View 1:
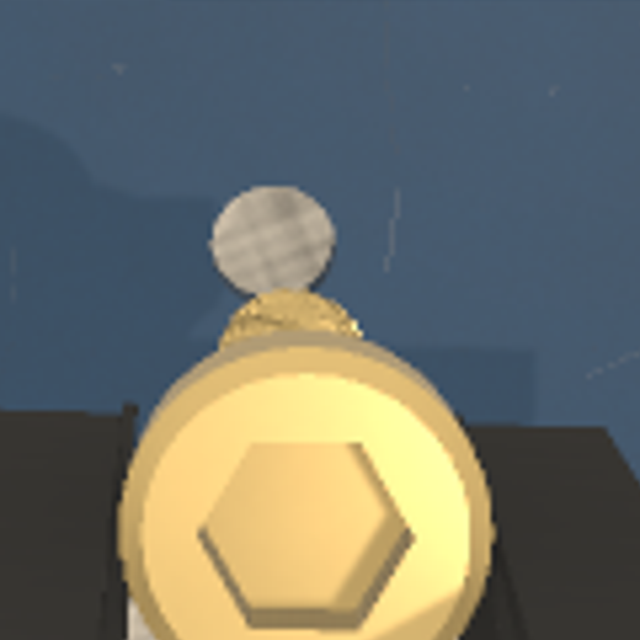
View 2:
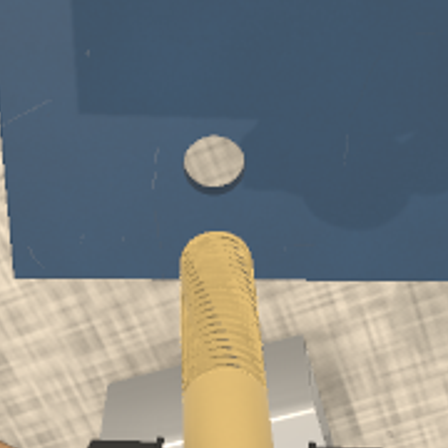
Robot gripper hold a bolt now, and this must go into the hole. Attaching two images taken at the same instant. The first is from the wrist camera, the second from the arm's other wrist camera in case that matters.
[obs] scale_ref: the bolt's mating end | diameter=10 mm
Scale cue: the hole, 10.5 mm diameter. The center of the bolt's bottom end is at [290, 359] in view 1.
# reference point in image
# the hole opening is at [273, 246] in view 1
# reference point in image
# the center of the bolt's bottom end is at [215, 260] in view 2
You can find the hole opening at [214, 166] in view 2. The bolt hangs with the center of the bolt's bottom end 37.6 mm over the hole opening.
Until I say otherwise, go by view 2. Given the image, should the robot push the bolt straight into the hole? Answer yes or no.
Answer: No. Tilt the bolt's tail end 7.2° nearer to the camera, pivoting on its leading end. Then push it straight in.
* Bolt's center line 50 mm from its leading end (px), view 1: [302, 500]
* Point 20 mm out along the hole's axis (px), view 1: [281, 299]
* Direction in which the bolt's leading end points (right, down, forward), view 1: [0.04, -0.07, 1.00]
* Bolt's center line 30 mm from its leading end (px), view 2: [225, 402]
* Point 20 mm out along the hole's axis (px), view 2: [215, 212]
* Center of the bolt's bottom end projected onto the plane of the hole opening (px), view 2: [214, 165]
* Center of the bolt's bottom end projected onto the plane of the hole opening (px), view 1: [273, 249]
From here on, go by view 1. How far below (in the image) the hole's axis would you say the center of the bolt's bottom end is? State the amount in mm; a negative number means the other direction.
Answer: 0.2
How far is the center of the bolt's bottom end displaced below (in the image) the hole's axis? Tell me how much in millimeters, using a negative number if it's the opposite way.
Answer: 0.2
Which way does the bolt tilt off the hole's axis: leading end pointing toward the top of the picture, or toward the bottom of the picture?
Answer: Down
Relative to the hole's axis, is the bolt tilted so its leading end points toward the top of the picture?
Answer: No
